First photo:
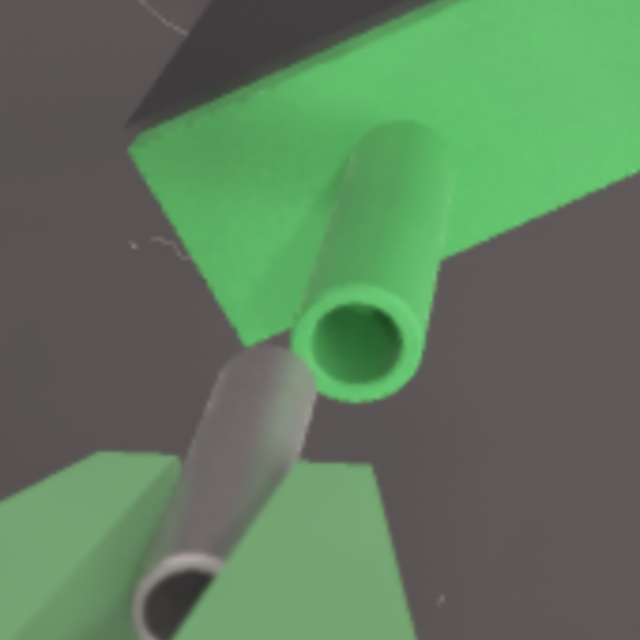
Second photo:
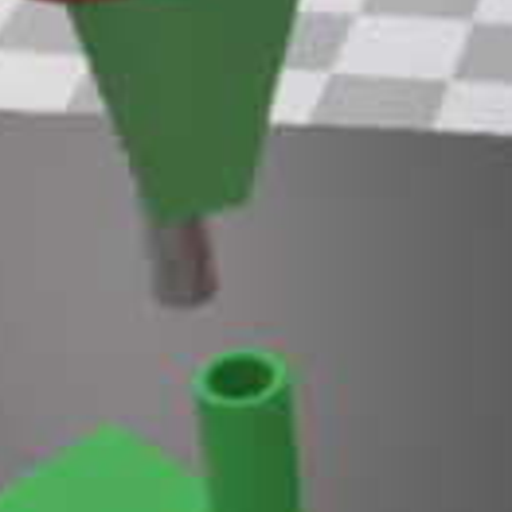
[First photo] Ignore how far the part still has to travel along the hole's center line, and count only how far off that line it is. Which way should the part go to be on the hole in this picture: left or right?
right

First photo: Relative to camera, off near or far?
Near

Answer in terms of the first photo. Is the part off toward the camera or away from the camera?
toward the camera

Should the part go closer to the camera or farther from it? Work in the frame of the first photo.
Farther

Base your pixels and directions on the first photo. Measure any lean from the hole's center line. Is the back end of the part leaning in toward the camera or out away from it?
toward
